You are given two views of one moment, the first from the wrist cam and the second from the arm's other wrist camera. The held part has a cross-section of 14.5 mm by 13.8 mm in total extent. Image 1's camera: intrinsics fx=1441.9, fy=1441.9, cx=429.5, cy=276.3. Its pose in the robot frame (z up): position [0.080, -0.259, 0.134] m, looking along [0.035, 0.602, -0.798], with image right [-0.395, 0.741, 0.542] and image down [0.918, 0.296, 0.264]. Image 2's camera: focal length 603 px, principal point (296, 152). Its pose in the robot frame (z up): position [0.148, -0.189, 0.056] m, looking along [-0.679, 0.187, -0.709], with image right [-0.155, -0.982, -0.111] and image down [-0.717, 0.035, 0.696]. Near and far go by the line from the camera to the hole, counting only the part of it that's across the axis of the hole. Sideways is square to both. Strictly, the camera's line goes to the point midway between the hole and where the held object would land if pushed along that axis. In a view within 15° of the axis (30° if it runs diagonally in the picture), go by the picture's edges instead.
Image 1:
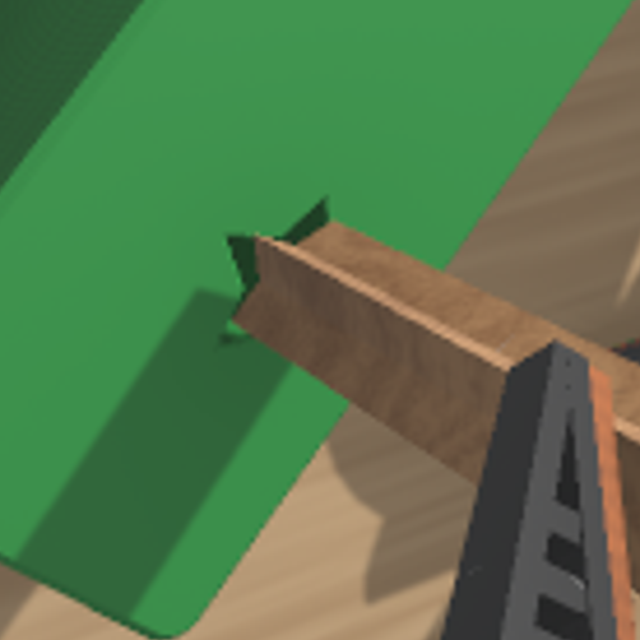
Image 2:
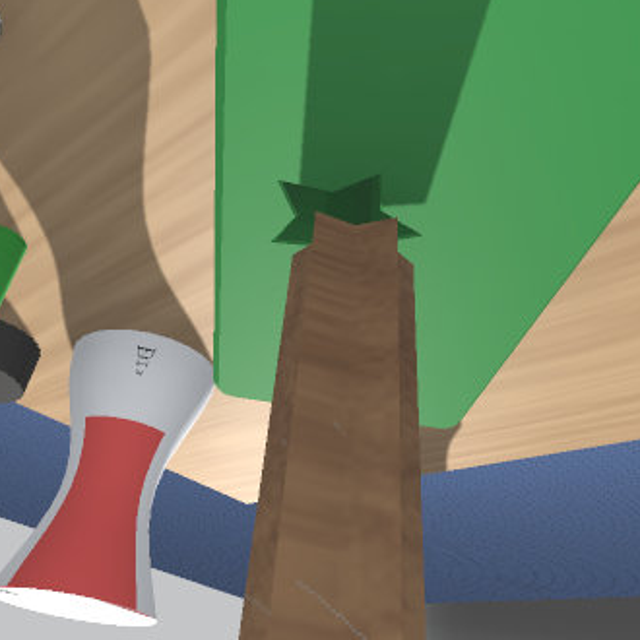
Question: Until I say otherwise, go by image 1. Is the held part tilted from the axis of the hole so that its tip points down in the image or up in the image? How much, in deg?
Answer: 0 degrees

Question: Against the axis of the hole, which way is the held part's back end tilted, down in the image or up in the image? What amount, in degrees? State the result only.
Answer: 0 degrees

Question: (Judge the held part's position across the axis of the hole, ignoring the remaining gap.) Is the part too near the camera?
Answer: Yes

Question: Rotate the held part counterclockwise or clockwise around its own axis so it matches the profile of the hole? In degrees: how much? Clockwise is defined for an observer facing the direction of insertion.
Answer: 11 degrees counterclockwise

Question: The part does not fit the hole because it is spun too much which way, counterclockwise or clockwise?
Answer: clockwise
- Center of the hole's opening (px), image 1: (291, 287)
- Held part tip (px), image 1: (296, 286)
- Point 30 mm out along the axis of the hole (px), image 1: (454, 381)
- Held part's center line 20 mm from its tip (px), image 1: (401, 347)
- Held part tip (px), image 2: (353, 248)
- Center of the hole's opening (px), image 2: (340, 223)
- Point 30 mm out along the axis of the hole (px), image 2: (319, 496)
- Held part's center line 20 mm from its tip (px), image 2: (344, 420)
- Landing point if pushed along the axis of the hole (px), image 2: (354, 225)
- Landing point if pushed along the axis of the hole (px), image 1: (280, 277)

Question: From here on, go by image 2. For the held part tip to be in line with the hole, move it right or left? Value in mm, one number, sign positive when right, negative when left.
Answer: -1.7

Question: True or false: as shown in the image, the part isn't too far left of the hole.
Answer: True
